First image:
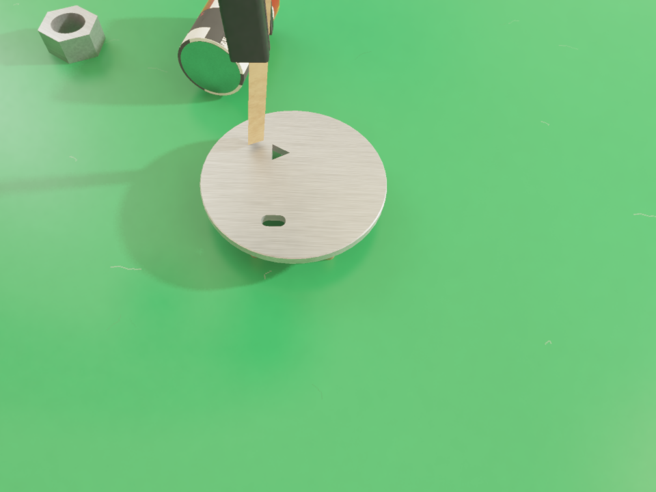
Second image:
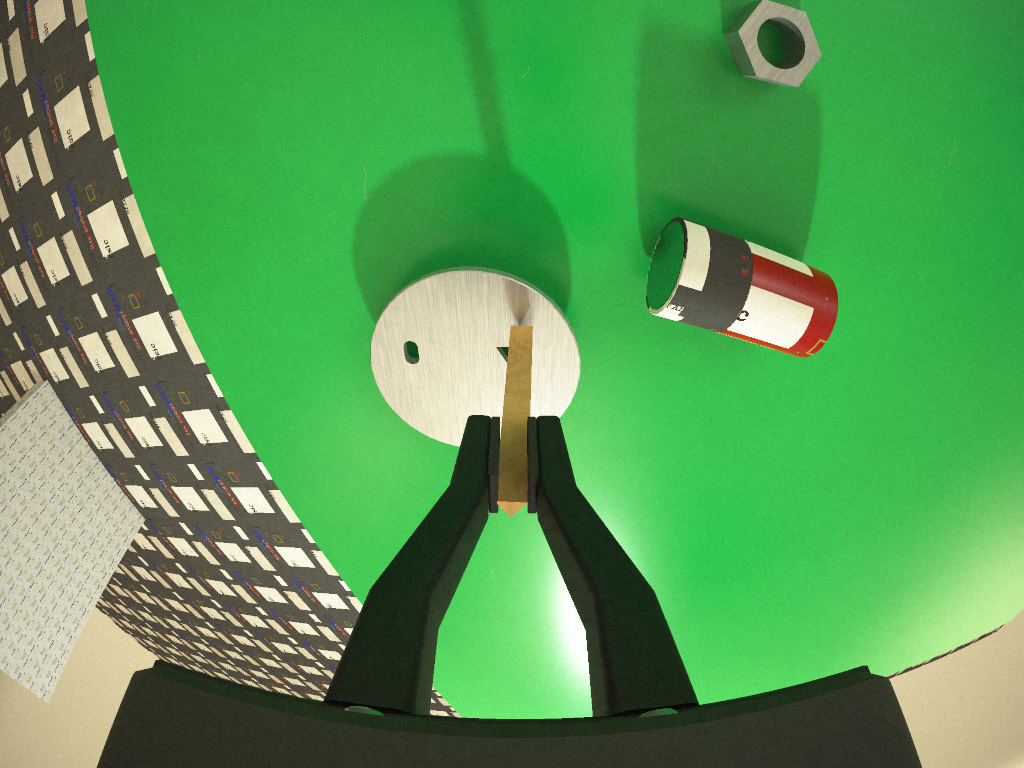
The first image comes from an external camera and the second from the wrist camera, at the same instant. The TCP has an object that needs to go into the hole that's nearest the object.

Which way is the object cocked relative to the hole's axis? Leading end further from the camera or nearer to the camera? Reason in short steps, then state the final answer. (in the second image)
If it were straight, the object would be seen about 29° from end-on
It's seen about 34° from end-on
Its rear end leans 34 - 29 = 5° further from the camera, so its leading end points nearer to the camera
So: nearer

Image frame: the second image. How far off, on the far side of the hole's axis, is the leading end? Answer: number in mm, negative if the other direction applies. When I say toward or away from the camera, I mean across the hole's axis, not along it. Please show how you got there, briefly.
The second image: leading end at [521, 331], hole at [508, 353]
The first image: leading end at [253, 139], hole at [277, 152]
Let g be the gap along the axis, d the offset away from the second image's camera, and s the offset to the right in the second image
s ≈ 3.6 mm
In the second image it looks -8.0 mm out along the axis: 0.53 g + 0.85 d - 0.02 s = -8.0
In the first image it looks 5.8 mm out along the axis: 0.66 g - 0.14 d + 0.74 s = 5.8
Solving: g = 2.4 mm, d = -10.9 mm
So: -10.9

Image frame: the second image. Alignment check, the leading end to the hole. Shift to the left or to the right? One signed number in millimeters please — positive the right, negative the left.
-3.6

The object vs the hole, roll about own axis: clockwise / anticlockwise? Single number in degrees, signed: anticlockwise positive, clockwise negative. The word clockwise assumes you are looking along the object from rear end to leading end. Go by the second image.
-1

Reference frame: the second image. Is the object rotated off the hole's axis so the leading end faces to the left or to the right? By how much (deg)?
left, 1 degree
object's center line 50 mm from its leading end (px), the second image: [515, 441]
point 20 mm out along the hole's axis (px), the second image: [505, 386]
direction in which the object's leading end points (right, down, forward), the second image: [0.05, -0.65, 0.76]
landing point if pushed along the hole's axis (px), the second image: [521, 327]
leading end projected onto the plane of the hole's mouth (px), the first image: [254, 143]
